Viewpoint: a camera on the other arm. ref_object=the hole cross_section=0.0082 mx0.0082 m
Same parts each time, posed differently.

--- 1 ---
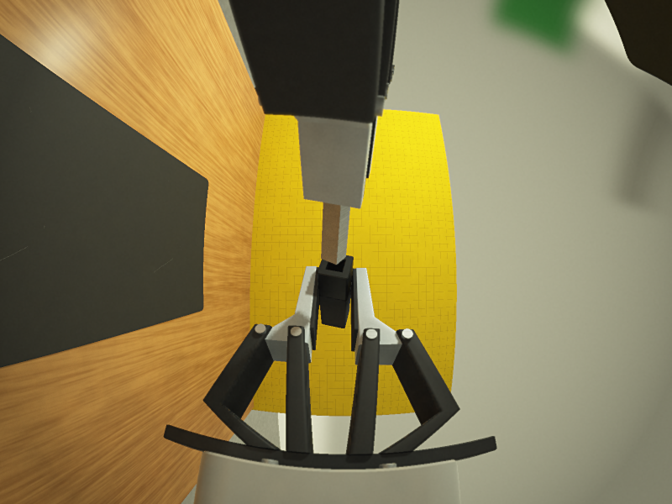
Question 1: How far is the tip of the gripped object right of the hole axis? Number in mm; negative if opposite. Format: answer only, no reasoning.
-1.0
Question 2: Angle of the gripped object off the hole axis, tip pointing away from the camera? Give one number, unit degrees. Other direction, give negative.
-15
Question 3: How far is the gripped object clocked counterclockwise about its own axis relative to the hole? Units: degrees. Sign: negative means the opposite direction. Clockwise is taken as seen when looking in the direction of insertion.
-19
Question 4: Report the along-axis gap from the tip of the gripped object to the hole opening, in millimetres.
11.0

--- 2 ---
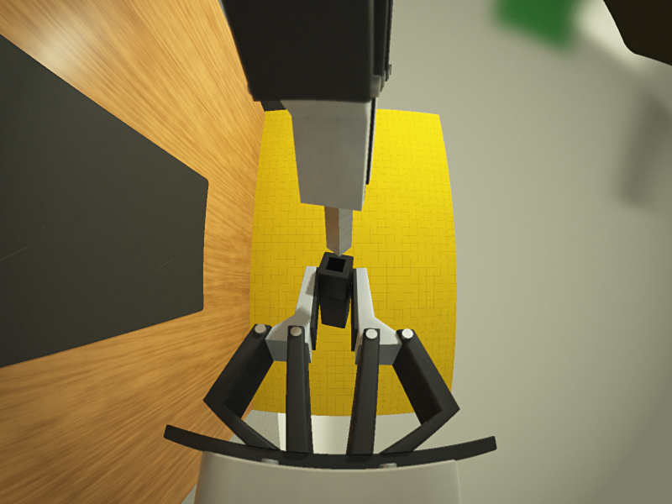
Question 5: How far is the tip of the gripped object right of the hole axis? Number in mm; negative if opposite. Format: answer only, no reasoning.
1.5
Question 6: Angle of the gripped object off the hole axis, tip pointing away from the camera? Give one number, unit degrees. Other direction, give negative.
2
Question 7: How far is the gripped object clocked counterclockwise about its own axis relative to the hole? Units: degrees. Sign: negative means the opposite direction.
-31
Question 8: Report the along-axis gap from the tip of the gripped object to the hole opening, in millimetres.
11.9

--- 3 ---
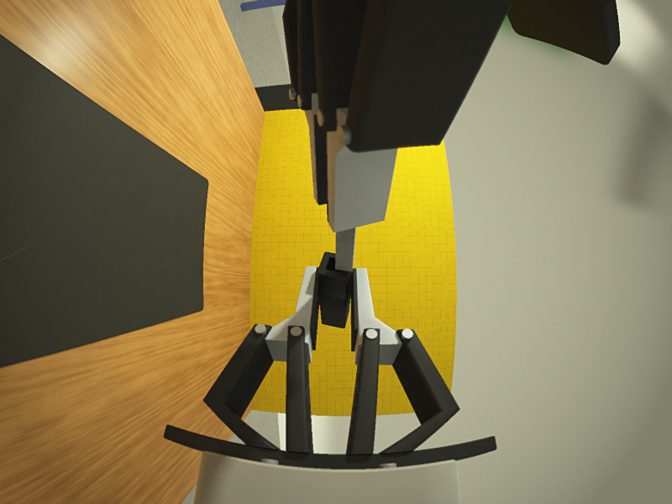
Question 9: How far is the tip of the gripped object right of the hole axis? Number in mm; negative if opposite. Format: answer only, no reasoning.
4.4
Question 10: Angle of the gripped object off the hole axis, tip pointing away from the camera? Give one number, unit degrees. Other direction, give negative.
-3
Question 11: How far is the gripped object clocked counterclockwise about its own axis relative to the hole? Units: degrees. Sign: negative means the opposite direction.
4
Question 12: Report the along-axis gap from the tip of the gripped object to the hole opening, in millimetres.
0.9

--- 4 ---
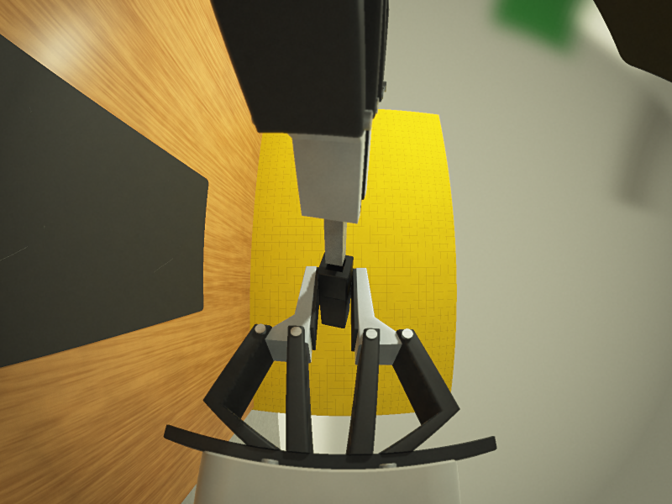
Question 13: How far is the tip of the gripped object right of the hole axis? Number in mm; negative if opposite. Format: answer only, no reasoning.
0.0
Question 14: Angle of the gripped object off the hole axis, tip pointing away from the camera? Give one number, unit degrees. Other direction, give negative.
0
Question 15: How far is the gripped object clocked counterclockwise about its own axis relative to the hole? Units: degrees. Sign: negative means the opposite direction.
0
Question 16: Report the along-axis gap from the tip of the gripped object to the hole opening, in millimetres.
4.1

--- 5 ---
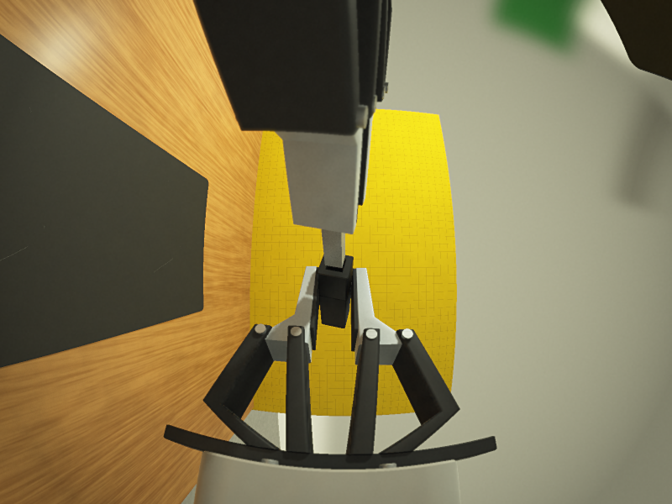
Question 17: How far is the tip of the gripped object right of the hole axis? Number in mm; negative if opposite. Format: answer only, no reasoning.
-0.2
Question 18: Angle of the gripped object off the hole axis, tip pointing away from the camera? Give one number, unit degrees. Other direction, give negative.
6
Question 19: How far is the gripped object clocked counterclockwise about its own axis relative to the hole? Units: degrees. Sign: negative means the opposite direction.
1
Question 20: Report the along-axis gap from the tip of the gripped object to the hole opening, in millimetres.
5.7
